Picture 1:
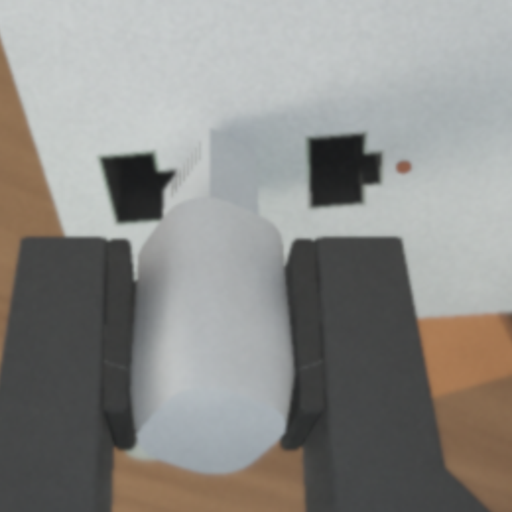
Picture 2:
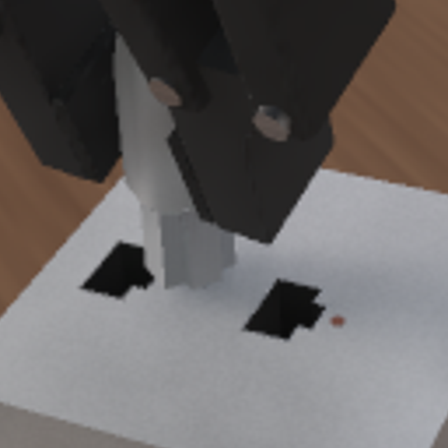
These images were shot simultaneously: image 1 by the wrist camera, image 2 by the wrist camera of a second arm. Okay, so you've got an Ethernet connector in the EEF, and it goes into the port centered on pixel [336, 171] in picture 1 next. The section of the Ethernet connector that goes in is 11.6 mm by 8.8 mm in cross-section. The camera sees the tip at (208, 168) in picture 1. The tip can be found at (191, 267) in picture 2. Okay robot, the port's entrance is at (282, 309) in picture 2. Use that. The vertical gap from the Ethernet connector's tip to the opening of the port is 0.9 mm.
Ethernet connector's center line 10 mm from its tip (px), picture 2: (186, 211)
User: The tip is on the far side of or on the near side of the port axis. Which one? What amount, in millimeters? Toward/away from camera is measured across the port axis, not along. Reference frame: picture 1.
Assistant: near side, 3 mm
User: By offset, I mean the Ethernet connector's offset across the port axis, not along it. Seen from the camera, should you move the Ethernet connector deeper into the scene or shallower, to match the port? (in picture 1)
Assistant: Deeper
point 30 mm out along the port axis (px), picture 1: (362, 357)
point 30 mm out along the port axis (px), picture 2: (270, 134)
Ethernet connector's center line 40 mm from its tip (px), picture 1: (210, 427)
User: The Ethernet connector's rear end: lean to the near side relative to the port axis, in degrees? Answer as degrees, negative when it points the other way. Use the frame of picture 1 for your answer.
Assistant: 2
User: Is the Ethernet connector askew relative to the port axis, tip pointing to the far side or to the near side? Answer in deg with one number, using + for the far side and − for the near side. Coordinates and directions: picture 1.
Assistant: 2
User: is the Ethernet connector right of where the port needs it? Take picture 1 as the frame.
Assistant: no
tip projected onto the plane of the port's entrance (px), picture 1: (208, 164)
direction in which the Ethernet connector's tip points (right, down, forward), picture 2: [0.04, 0.84, 0.54]
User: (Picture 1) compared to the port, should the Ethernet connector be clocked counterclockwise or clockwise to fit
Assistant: counterclockwise
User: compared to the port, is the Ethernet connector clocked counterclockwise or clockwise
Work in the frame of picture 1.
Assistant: clockwise
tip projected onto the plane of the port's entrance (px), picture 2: (191, 271)
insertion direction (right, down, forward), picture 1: [0.02, -0.76, 0.65]
